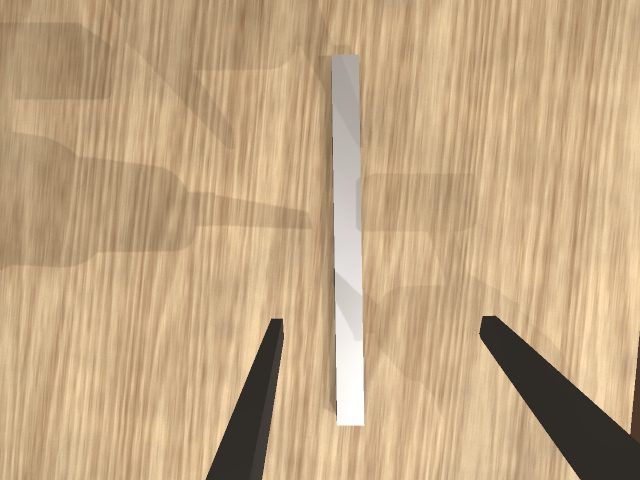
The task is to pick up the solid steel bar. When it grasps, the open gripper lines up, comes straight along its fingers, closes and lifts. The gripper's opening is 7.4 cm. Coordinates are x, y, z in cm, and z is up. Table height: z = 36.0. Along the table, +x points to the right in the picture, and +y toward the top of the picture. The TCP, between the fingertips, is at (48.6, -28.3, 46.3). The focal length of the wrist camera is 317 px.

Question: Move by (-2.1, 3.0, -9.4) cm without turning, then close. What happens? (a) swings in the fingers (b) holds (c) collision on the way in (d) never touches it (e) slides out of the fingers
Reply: b
